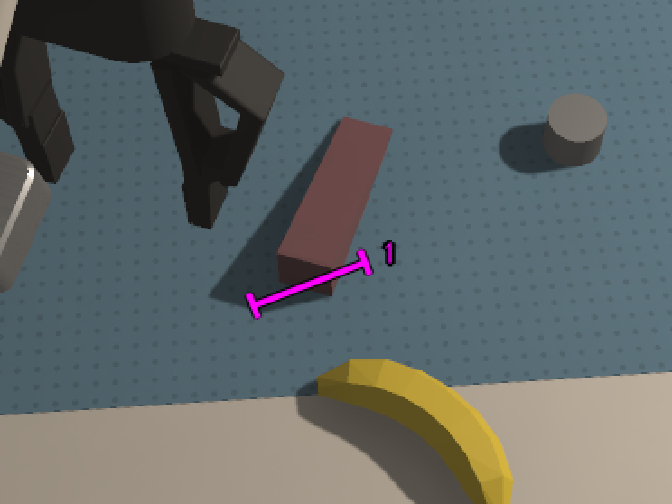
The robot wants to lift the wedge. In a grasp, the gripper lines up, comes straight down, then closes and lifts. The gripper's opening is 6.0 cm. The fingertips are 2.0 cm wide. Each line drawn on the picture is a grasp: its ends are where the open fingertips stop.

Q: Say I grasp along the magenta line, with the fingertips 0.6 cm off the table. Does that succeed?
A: No
